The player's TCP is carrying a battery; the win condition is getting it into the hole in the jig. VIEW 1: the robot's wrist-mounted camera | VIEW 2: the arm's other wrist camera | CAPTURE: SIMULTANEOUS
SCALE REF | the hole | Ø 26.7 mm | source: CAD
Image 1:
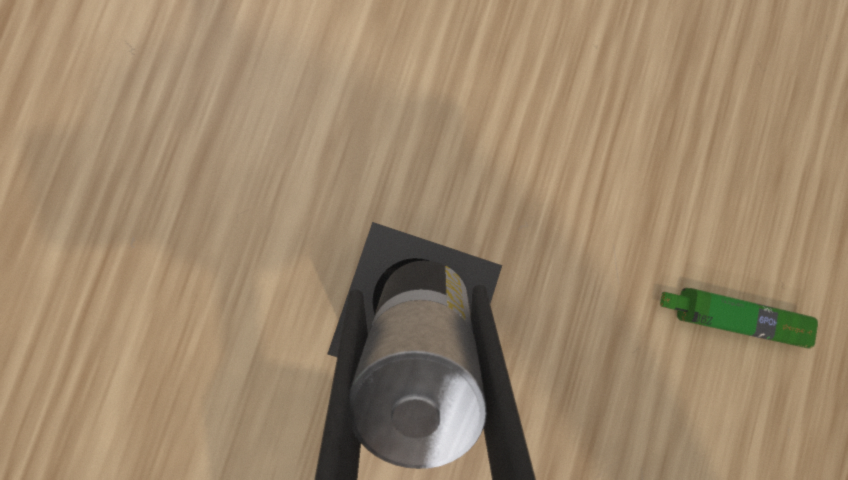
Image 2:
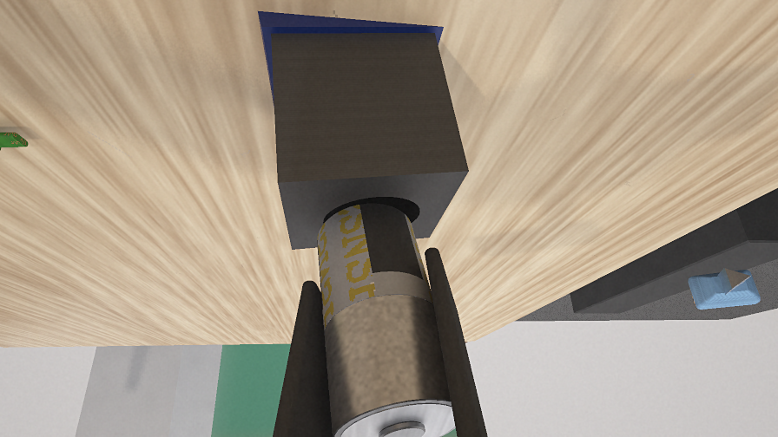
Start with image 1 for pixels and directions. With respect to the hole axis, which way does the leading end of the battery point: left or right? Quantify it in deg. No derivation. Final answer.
right, 6.2 degrees
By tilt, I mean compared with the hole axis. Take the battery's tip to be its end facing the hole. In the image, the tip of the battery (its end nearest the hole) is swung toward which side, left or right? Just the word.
right
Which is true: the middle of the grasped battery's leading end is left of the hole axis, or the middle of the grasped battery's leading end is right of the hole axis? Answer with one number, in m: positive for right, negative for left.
+0.003
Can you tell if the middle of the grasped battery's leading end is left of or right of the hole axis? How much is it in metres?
right, 0.003 m
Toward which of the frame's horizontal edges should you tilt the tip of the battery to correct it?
Toward the bottom edge
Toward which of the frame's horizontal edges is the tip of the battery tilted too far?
Toward the top edge
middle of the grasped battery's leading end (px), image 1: [424, 301]
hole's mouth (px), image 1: [415, 300]
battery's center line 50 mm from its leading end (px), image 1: [416, 414]
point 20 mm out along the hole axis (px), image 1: [419, 307]
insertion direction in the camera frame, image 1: [-0.08, 0.06, 0.99]
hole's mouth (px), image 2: [372, 218]
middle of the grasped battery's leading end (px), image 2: [365, 237]
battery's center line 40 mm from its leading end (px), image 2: [391, 379]
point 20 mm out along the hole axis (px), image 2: [381, 289]
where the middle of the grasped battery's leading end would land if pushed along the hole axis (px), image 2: [363, 220]
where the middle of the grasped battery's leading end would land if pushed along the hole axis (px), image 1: [423, 299]
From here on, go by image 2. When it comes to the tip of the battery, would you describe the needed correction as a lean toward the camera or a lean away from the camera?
Toward
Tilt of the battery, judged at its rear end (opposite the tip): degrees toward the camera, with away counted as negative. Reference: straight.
20.7°
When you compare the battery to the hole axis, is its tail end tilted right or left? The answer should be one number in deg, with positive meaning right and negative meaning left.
+2.6
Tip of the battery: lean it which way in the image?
Right
